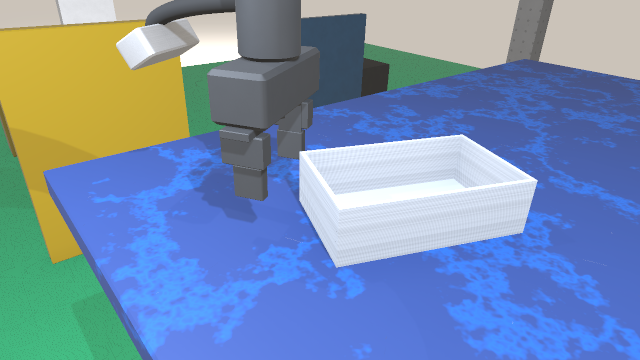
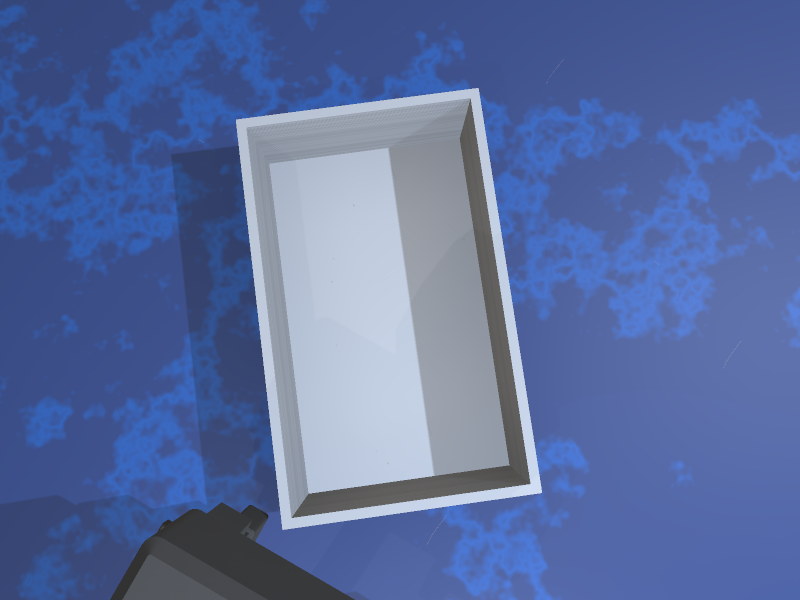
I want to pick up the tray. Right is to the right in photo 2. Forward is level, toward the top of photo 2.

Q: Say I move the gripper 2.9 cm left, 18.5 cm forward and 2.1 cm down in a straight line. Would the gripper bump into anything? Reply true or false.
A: true
